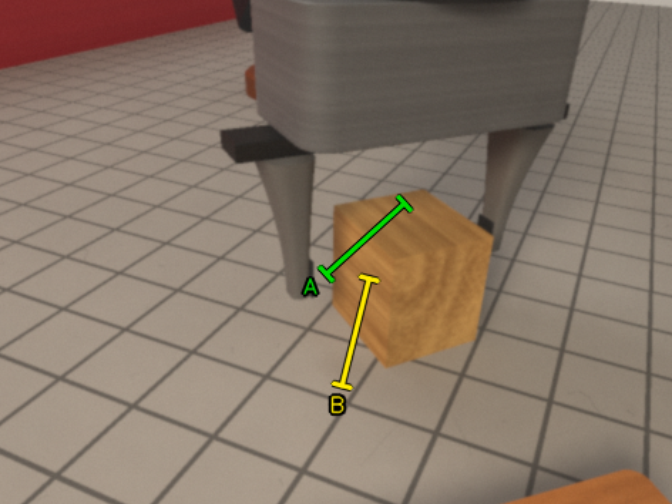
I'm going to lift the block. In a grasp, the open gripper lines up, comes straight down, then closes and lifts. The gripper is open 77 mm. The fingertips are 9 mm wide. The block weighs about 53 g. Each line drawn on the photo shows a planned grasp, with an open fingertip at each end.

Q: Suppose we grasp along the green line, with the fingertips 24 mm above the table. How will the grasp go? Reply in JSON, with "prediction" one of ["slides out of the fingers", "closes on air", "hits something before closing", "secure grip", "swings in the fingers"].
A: {"prediction": "slides out of the fingers"}
